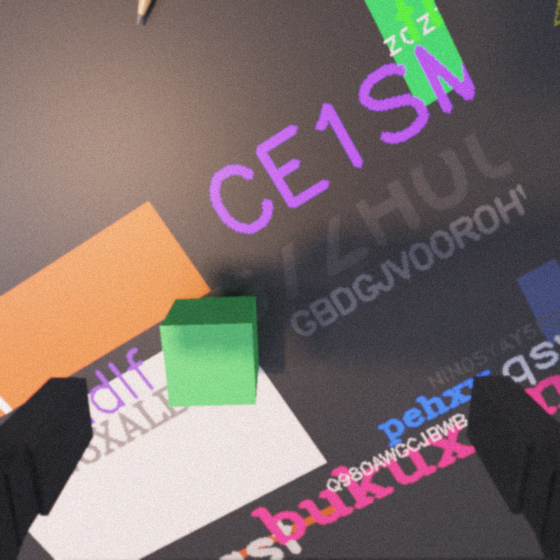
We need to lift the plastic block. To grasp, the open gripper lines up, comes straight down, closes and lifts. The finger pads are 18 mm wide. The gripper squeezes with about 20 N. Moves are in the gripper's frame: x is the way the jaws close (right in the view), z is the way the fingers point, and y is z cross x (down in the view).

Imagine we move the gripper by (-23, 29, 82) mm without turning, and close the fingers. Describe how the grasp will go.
It's held firmly, and lifts cleanly.
